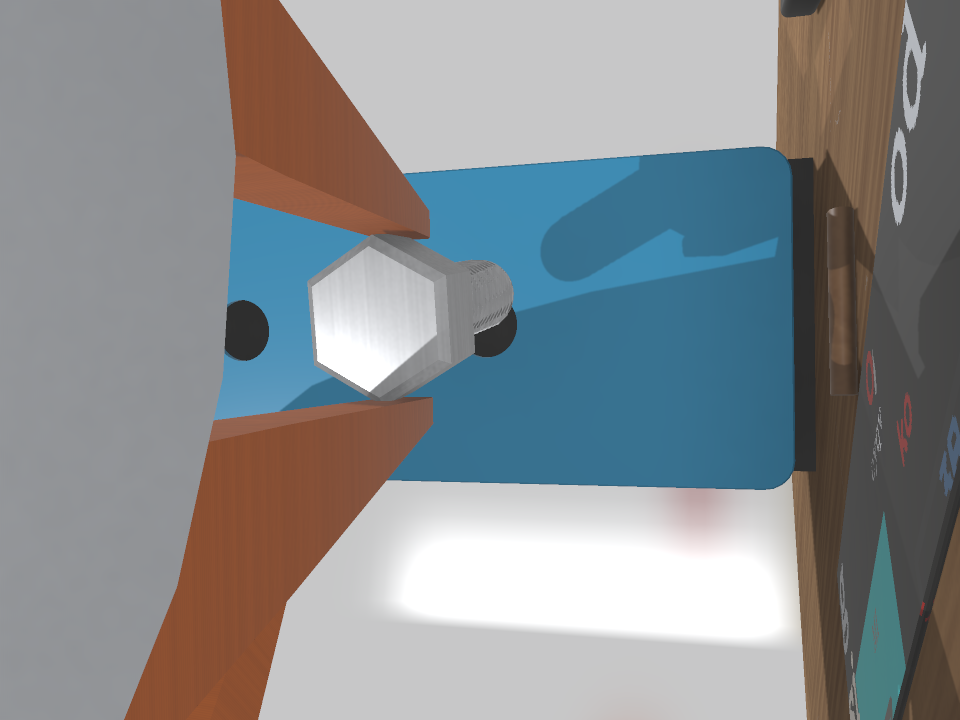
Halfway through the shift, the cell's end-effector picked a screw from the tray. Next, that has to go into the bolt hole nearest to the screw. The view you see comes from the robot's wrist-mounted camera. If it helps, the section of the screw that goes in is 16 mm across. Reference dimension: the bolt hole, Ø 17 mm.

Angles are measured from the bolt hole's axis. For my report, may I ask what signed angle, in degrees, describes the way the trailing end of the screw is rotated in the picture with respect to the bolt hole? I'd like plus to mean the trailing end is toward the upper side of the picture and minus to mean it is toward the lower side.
-5°

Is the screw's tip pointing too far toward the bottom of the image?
No

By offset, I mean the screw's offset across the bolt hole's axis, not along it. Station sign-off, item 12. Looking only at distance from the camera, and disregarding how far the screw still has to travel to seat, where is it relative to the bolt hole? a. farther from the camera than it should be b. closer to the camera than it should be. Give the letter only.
b

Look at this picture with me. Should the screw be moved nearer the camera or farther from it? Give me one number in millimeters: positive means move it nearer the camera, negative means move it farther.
-6.5 mm

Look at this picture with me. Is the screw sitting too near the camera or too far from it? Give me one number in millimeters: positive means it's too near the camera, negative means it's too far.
+6.5 mm

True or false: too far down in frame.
False

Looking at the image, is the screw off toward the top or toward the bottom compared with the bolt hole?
It's off toward the top of the image.
